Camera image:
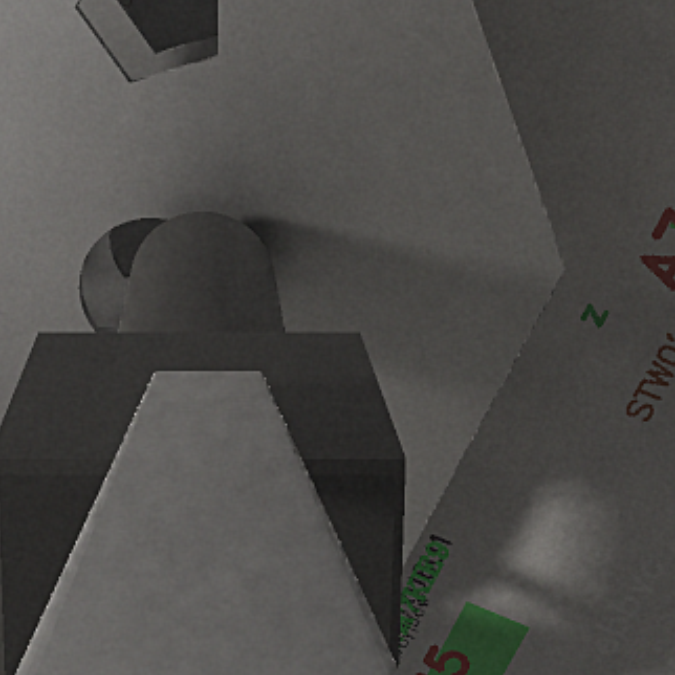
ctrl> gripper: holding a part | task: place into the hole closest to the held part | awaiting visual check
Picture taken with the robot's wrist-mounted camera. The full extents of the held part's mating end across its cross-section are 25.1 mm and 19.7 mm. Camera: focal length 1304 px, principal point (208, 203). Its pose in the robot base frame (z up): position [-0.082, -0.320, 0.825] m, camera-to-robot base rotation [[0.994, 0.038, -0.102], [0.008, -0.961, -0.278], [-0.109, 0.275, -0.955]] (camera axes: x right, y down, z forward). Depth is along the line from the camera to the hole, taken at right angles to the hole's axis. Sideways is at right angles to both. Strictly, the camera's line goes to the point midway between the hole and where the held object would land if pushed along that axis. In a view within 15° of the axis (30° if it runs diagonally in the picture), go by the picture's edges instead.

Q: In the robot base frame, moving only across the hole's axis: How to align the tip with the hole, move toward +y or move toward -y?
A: -y
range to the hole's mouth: 23.6 cm
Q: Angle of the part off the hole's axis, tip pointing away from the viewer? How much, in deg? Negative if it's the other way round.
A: +6
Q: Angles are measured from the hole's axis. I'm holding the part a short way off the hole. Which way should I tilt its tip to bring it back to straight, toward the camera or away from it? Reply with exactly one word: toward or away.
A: toward
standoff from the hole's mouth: 7 mm
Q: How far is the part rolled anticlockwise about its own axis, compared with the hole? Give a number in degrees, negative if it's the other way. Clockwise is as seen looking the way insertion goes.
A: +1
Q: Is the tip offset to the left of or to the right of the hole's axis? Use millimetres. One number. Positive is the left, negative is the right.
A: -7
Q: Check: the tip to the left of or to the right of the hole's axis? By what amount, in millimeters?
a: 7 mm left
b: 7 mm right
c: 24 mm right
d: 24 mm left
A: b
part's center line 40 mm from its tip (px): (201, 356)
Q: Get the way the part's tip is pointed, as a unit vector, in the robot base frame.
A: [-0.11, -0.06, -0.99]
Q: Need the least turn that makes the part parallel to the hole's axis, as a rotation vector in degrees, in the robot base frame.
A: [4, -6, 0]
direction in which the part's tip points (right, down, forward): [0.00, -0.22, 0.98]
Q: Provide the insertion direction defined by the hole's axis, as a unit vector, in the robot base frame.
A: [0.00, 0.00, -1.00]
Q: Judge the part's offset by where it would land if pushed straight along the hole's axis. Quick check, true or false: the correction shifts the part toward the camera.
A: False
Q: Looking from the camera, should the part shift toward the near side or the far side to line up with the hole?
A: Far side
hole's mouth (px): (154, 291)
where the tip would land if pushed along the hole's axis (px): (206, 268)
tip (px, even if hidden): (202, 280)
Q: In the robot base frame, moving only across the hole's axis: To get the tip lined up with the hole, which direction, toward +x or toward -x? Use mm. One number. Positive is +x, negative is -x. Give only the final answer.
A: -9
